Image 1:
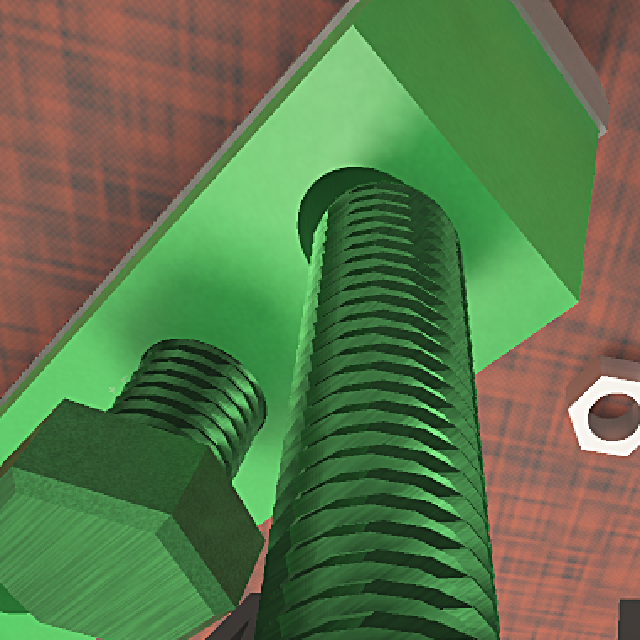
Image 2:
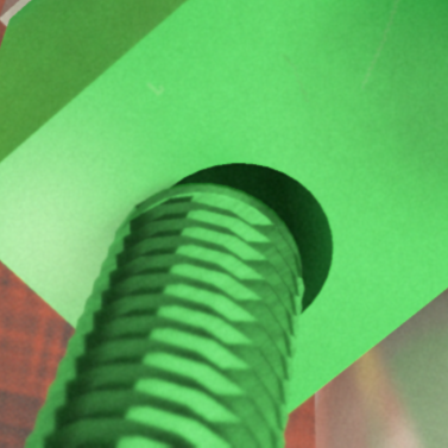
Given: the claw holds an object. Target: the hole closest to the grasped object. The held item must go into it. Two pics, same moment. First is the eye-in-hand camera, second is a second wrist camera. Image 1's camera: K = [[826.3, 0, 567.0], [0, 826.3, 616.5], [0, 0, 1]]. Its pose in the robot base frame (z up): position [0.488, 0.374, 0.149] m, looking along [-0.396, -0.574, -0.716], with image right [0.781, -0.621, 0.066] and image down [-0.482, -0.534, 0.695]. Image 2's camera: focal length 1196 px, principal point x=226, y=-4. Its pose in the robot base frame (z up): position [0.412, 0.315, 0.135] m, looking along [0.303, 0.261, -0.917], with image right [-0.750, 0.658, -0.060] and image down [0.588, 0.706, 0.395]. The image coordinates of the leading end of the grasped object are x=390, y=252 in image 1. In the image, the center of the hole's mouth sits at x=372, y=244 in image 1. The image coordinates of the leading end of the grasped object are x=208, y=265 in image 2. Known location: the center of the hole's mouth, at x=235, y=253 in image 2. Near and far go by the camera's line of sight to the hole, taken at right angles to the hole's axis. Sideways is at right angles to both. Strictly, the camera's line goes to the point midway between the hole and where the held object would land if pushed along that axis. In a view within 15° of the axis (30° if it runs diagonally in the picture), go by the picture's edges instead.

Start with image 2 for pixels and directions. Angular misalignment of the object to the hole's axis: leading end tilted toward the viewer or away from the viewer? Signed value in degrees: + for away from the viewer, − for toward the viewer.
-1
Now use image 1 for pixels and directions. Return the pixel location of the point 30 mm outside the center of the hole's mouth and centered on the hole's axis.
x=295, y=408
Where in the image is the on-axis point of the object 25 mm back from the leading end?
x=387, y=380
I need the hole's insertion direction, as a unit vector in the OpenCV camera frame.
[0.07, -0.77, 0.64]
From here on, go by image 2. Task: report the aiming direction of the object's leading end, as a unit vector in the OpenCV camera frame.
[0.13, -0.32, 0.94]
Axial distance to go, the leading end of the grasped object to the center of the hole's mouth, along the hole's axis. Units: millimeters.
1.6 mm
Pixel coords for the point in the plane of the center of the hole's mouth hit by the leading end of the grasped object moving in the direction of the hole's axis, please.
x=207, y=255
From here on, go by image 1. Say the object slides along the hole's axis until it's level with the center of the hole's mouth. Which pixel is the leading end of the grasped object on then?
x=393, y=245
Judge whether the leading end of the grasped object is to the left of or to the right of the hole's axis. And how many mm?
2.0 mm right
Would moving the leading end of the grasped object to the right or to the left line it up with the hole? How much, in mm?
2.0 mm left
